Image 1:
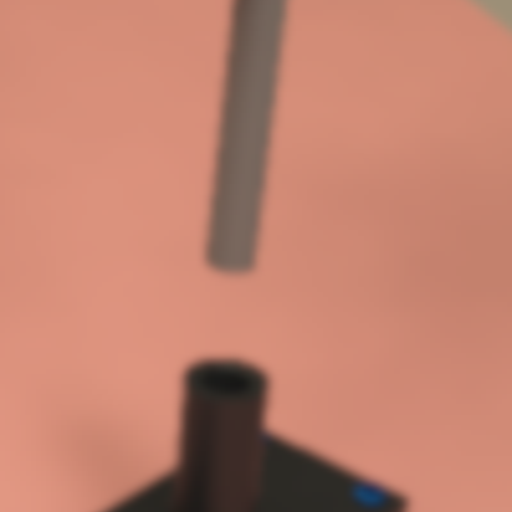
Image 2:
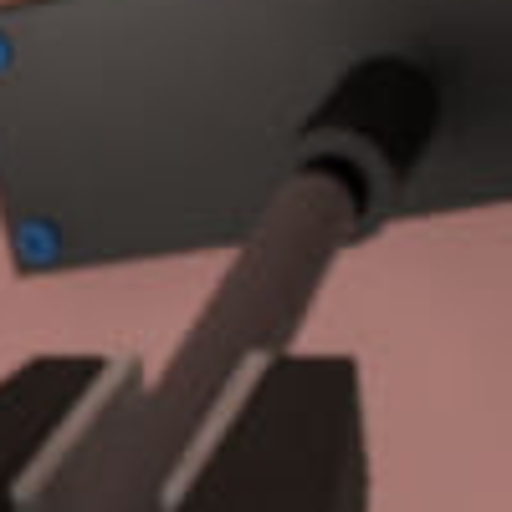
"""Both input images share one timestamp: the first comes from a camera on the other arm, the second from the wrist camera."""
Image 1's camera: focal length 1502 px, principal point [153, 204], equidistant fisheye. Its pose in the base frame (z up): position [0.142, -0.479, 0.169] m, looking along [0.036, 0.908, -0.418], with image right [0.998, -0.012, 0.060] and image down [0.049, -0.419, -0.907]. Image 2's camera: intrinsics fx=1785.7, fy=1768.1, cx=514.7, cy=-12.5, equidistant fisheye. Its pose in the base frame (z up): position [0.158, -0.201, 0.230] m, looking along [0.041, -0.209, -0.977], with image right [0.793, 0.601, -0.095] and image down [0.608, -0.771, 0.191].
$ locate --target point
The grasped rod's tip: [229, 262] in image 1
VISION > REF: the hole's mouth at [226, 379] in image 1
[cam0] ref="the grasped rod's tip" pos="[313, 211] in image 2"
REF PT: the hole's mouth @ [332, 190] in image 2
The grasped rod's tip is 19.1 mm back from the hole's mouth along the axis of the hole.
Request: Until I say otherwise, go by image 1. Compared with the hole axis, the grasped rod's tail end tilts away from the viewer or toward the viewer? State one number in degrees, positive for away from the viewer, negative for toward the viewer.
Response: 0

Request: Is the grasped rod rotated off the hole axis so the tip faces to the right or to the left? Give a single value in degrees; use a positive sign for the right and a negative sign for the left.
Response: -1

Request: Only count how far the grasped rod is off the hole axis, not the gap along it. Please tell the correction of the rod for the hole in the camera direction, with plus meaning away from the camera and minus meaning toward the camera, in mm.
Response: -4 mm

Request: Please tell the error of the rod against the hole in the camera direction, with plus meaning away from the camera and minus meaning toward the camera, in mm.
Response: +4 mm

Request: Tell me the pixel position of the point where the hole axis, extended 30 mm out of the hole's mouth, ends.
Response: [242, 211]

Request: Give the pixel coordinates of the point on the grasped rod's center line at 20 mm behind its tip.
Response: [243, 145]

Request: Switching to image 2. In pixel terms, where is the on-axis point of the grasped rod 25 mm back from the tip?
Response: [261, 302]

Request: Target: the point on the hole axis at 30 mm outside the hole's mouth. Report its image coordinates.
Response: [272, 282]

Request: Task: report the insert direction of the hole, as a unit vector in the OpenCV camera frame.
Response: [0.10, -0.19, 0.98]

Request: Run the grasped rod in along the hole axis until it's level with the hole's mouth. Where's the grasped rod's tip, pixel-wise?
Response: [348, 158]

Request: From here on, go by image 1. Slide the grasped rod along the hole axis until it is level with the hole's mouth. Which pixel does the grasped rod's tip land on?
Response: [220, 366]

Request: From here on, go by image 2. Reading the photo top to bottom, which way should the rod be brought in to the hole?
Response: Toward the bottom

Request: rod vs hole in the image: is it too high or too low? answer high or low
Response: high
